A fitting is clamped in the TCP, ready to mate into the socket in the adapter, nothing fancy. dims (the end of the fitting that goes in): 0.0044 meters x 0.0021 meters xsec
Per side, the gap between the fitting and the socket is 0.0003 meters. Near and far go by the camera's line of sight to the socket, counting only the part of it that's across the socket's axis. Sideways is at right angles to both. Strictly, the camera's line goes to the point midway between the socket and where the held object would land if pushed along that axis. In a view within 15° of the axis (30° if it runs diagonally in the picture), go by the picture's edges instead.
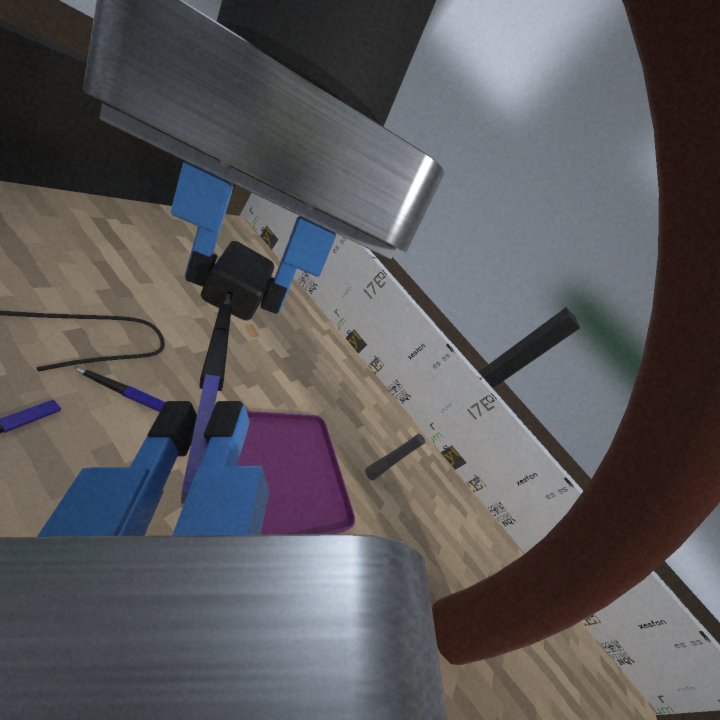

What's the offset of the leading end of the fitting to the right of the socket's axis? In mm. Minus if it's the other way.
0
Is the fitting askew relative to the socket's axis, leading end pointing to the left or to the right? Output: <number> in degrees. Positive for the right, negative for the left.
-11
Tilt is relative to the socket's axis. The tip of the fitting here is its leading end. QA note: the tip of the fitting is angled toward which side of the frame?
Left
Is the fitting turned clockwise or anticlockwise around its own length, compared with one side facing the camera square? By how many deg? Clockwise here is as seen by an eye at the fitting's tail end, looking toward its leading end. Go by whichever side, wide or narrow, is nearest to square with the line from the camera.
Can't tell exactly from this view: probably between 19° clockwise and 11° anticlockwise. A closer look or another angle would help.
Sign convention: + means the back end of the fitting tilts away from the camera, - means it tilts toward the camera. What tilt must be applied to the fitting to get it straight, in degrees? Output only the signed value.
-7
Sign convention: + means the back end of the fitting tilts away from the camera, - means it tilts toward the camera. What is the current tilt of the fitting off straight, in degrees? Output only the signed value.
+7
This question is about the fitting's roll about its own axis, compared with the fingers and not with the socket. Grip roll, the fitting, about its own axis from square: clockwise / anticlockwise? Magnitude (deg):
Can't tell exactly from this view: probably between 27° clockwise and 3° anticlockwise. A closer look or another angle would help.
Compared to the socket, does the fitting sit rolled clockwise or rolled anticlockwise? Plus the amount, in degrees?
Can't tell exactly from this view: probably between 10° clockwise and 20° anticlockwise. I'd look again from closer, or from another side.
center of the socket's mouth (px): (228, 296)
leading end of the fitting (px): (227, 296)
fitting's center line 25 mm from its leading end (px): (220, 338)
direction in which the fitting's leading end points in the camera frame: [-0.10, -0.79, 0.61]
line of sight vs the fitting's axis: 43°
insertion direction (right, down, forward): [-0.02, -0.65, 0.76]
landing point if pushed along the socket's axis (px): (228, 296)
